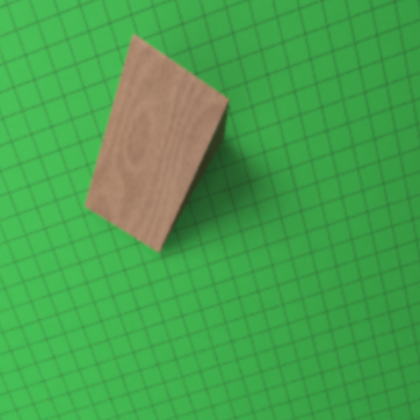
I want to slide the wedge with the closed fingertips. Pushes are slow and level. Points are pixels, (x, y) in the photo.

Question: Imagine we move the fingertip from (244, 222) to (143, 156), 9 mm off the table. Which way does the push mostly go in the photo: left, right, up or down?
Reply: left

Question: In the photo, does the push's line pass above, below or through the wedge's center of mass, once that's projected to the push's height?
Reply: Below it

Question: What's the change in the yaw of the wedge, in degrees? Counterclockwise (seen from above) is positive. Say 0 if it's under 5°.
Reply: -37
